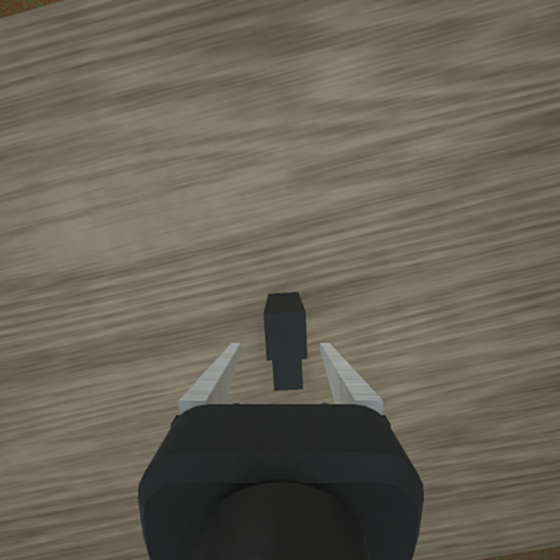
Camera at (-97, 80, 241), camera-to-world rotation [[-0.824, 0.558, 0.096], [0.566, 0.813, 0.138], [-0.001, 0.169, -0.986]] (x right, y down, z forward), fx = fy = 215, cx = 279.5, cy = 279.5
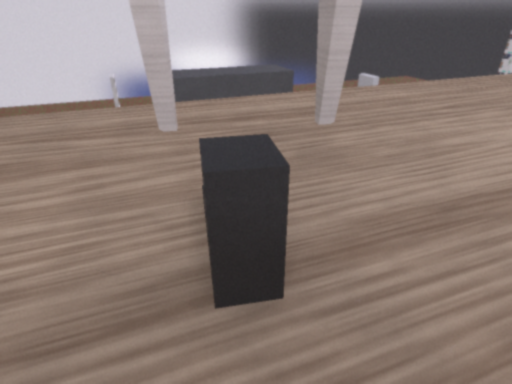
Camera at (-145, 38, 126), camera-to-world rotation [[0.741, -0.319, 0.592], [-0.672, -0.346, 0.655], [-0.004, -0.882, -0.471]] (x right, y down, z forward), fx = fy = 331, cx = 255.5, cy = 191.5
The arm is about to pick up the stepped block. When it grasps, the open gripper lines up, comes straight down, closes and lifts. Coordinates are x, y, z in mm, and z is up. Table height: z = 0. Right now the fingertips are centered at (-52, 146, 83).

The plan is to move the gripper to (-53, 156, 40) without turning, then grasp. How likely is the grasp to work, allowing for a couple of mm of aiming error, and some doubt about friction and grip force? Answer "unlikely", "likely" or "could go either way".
likely
